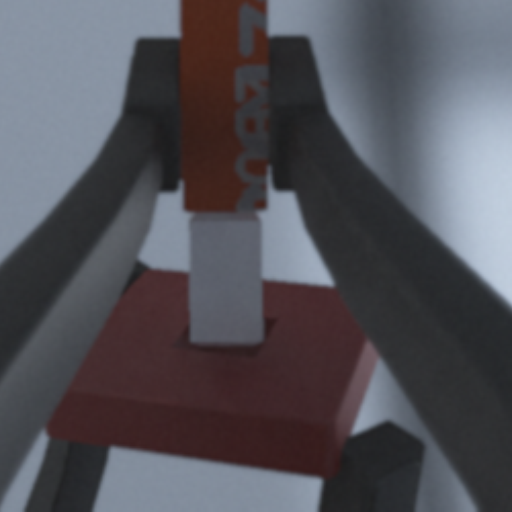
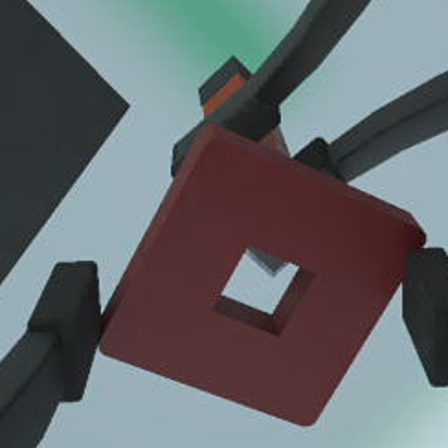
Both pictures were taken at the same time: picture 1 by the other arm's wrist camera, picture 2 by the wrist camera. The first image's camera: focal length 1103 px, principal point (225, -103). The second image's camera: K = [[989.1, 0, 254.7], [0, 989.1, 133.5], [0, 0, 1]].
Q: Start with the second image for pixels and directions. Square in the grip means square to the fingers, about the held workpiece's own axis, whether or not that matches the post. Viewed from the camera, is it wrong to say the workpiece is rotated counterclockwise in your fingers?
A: Yes
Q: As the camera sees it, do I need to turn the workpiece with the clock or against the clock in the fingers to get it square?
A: against
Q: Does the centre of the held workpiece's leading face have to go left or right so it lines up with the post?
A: Right
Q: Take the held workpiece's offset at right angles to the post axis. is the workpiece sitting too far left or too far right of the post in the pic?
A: too far left
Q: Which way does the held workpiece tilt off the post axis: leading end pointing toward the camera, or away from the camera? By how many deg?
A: 1° away
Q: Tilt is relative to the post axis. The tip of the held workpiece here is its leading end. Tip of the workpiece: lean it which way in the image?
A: Right
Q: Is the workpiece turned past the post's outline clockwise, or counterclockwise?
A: counterclockwise
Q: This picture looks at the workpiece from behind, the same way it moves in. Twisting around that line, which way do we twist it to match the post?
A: Clockwise.
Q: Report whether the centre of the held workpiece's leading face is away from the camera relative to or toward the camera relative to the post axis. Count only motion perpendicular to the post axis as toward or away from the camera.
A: Away
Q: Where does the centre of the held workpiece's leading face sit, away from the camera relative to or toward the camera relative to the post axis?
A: Away
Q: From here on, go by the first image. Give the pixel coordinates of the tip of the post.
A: (226, 332)
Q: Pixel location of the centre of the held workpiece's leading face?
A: (225, 332)
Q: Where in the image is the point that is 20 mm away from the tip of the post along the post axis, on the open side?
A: (227, 493)
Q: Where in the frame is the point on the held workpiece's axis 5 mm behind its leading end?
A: (227, 373)
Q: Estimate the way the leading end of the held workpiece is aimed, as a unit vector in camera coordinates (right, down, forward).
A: [-0.03, -1.00, -0.06]
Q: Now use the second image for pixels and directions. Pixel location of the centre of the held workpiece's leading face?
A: (256, 271)
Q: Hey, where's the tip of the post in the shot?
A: (275, 245)
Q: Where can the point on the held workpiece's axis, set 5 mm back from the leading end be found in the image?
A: (263, 288)
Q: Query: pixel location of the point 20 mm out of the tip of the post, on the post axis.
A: (296, 324)
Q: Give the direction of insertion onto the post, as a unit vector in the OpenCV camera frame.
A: [-0.11, -0.36, 0.92]
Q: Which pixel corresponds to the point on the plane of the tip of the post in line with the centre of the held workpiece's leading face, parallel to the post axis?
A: (255, 263)
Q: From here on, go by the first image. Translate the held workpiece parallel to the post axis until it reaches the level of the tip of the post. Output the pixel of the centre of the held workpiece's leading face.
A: (225, 315)
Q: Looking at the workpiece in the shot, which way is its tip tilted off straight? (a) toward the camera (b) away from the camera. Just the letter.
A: b
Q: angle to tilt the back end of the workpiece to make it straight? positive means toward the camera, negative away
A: -3°
